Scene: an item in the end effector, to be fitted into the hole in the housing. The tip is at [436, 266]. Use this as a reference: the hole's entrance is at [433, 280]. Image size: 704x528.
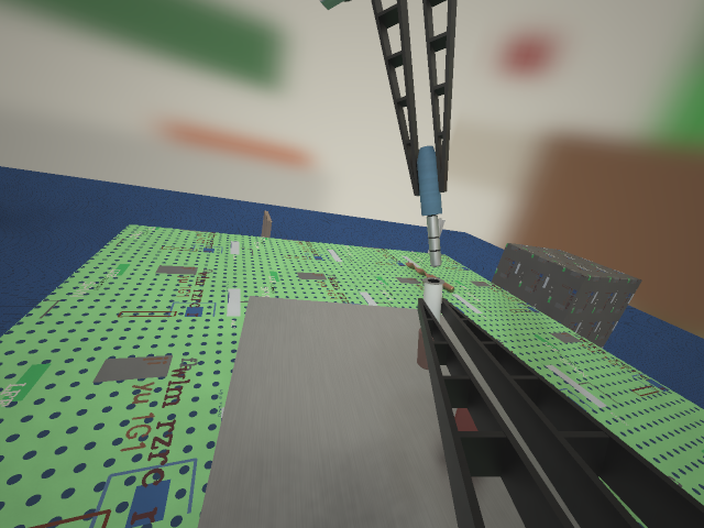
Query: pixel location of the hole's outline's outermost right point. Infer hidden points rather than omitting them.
[439, 281]
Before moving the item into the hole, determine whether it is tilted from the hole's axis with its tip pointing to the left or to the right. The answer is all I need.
Right
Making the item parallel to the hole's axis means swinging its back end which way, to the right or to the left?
Right
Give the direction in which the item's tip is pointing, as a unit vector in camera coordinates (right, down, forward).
[0.11, 0.99, 0.10]
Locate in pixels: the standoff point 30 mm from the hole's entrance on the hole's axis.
[437, 229]
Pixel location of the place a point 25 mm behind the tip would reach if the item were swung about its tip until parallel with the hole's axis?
[439, 223]
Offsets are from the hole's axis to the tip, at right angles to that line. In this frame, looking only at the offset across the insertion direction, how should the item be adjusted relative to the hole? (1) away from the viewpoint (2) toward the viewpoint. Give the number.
2
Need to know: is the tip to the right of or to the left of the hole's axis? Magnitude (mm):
0.8 mm right
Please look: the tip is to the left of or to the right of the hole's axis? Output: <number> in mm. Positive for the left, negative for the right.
-0.8
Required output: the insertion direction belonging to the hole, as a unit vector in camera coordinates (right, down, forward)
[0.00, 0.97, 0.25]
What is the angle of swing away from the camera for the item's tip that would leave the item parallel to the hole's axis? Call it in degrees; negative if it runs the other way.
+7
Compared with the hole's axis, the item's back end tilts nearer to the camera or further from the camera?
Further
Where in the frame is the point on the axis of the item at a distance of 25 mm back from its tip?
[432, 223]
